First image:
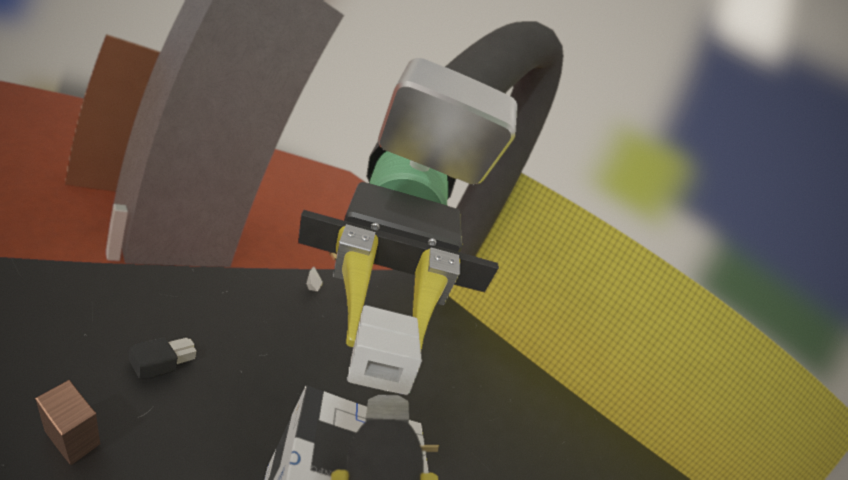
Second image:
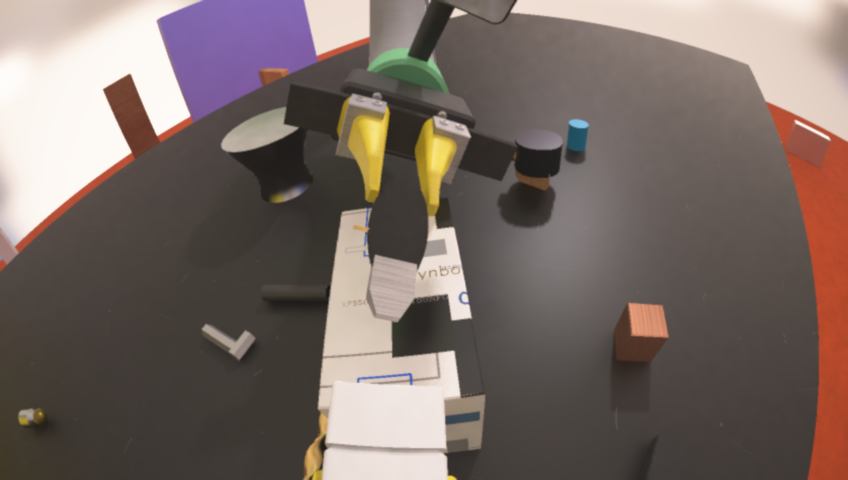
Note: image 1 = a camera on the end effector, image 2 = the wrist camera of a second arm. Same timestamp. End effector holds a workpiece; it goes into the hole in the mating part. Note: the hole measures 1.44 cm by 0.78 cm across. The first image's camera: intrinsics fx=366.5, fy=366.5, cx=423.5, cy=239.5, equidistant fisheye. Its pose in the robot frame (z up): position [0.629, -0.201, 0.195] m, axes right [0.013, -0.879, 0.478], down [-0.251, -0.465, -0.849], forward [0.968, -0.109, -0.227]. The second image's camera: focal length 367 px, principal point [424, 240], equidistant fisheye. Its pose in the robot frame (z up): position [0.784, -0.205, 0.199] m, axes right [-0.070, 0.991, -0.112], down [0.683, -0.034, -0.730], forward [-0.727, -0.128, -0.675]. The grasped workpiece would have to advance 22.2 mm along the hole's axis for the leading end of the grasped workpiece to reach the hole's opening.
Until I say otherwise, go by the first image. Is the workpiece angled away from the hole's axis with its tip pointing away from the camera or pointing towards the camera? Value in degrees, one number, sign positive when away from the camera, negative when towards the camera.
12
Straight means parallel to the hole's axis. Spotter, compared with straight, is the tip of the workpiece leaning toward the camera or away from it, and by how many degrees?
Away from the camera, 12°
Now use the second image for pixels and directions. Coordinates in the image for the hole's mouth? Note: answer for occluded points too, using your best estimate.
[387, 399]
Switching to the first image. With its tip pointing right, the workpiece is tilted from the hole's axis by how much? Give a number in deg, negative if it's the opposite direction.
1
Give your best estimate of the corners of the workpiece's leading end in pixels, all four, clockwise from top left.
[378, 394], [398, 395], [398, 403], [378, 402]
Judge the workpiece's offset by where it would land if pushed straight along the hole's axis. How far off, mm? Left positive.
-2.2 mm
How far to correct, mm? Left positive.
2.2 mm
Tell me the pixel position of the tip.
[388, 399]
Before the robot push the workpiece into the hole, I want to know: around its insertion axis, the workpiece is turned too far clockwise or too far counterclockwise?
Too far counterclockwise
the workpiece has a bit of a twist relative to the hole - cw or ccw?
ccw
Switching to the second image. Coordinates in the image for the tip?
[387, 317]
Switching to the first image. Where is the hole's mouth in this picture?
[383, 371]
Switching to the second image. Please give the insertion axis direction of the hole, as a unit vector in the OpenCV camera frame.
[0.02, 0.68, -0.74]
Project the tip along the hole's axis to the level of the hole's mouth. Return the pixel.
[383, 391]
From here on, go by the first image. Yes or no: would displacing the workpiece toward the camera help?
No
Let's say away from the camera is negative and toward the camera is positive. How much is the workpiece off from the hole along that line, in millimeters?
+5.0 mm
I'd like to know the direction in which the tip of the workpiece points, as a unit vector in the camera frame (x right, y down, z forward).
[-0.06, -0.09, 0.99]
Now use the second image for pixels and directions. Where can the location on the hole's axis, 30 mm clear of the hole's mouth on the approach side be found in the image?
[391, 307]
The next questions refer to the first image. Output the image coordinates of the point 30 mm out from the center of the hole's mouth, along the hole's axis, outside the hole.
[381, 425]
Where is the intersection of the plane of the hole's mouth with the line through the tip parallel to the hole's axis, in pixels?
[389, 362]
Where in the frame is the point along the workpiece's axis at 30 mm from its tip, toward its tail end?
[385, 452]
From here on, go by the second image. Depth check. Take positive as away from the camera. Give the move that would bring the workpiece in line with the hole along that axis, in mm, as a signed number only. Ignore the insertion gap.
+5.4
